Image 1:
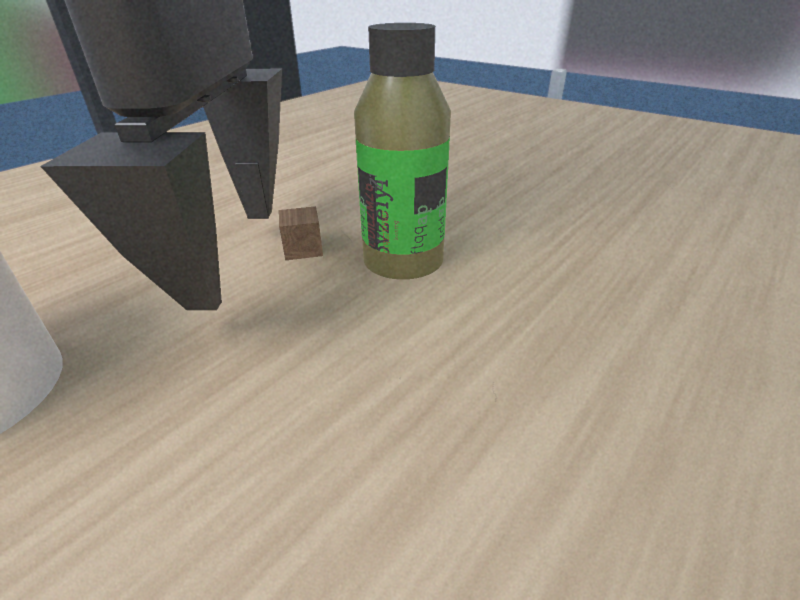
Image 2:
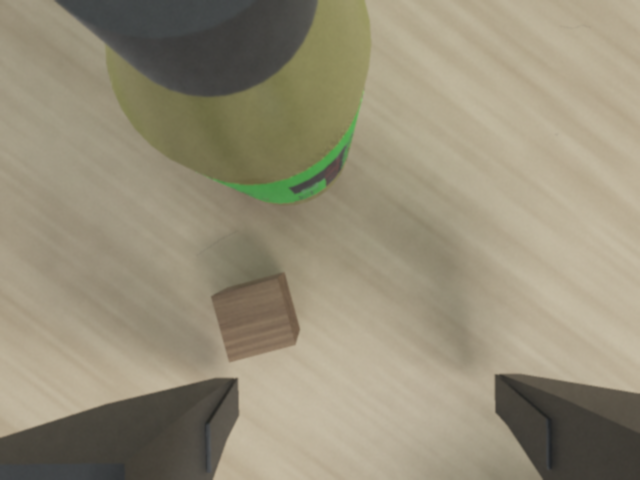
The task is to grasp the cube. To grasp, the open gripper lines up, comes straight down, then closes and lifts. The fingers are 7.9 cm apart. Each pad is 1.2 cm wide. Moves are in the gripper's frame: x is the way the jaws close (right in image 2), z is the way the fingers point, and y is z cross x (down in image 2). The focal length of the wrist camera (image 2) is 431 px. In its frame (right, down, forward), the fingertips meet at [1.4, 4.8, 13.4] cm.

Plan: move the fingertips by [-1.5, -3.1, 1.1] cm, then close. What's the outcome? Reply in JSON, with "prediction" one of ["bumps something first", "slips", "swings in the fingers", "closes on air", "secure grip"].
{"prediction": "secure grip"}
